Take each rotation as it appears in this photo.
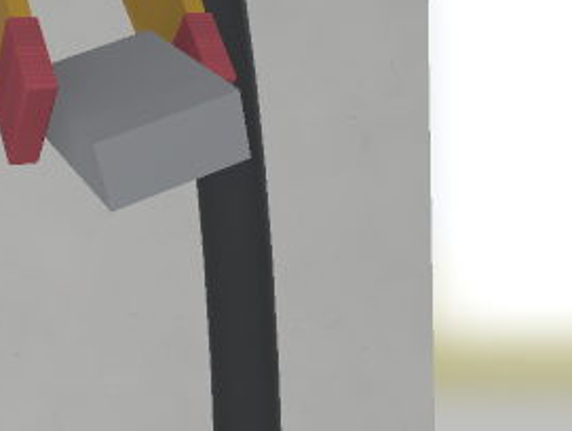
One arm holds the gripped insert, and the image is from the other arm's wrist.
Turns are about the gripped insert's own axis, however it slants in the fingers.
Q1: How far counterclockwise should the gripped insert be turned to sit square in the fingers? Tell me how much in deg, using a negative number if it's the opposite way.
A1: -16

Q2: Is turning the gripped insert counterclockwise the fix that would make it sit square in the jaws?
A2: No
